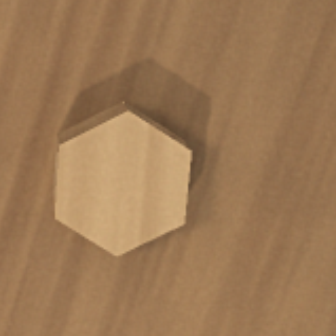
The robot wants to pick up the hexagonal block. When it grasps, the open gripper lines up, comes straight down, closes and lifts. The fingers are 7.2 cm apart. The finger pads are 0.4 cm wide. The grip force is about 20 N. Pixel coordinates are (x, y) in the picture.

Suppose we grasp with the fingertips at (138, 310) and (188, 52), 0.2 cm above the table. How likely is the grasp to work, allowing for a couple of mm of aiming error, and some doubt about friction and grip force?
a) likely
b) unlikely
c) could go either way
c
